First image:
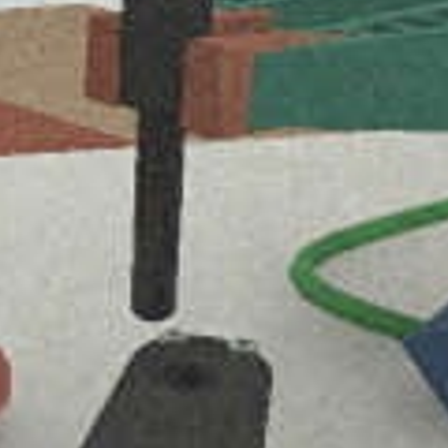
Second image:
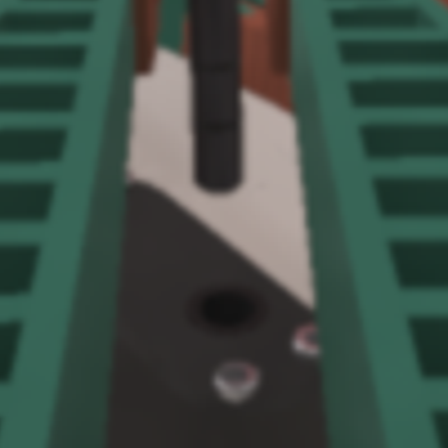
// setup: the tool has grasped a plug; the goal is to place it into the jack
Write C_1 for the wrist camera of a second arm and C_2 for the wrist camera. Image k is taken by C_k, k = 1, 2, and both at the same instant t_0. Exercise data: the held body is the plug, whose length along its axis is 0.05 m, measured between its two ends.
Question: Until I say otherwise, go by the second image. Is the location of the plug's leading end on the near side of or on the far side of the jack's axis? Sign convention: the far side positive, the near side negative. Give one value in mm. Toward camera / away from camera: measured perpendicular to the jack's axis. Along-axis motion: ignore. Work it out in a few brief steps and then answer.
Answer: The second image: lower end at (219, 186), jack at (226, 309)
The first image: lower end at (152, 315), jack at (184, 376)
Let g be the gap along the axis, d the offset away from the second image's camera, and s the offset to the right in the second image
s ≈ -0.8 mm
In the second image it looks 14.4 mm out along the axis: 0.81 g + 0.59 d = 14.4
In the first image it looks 8.0 mm out along the axis: 0.91 g - 0.31 d + 0.29 s = 8.0
Solving: g = 11.8 mm, d = 8.2 mm
So: 8.2
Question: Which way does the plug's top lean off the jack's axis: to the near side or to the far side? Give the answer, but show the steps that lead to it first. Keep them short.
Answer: If it were straight, the plug would be seen about 59° from end-on
It's seen about 62° from end-on
Its top leans 62 - 59 = 3° to the far side, so its lower end points to the near side
So: far side
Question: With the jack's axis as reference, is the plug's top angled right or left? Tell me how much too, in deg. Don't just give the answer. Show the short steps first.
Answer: Lower end at (219, 186)
20 mm back along its center line: (214, 34)
If it were straight, that would be at (217, 38)
The difference has a component of 3.4 px left
At about 8.47 px/mm, that's 3.4 / 8.47 = 0.4 mm
Its top leans asin(0.4 / 20) = 1° that way, so its lower end points right
So: 1° left
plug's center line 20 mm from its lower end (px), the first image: (159, 176)
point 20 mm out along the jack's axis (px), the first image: (195, 246)
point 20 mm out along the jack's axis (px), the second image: (225, 162)
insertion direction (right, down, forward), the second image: [0.01, 0.94, 0.34]
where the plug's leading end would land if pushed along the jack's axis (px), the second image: (220, 268)
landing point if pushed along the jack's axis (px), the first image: (147, 392)
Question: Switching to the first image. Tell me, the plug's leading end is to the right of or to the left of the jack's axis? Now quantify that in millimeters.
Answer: 5.1 mm left
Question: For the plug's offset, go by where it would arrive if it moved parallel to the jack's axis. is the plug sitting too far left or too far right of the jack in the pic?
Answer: too far left
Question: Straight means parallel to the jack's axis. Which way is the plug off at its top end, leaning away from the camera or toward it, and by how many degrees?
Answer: Toward the camera, 3°
